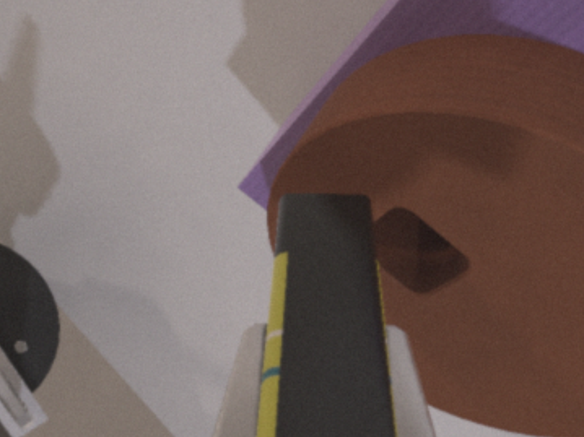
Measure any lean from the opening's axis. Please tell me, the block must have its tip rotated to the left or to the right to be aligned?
To the right.

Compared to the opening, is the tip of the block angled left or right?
Left.

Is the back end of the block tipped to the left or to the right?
right

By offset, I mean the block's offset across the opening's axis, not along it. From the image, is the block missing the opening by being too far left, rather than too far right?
Yes

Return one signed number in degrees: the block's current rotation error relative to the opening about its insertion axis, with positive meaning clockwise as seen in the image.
-35

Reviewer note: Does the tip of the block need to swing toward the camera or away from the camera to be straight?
The tip needs to swing 29° toward the camera.

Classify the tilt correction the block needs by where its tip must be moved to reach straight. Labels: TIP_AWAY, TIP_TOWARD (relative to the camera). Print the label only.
TIP_TOWARD

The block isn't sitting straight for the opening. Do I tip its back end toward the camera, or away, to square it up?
Away

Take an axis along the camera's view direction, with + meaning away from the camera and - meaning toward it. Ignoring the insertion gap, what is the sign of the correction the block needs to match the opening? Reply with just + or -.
+

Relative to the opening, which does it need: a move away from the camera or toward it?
away
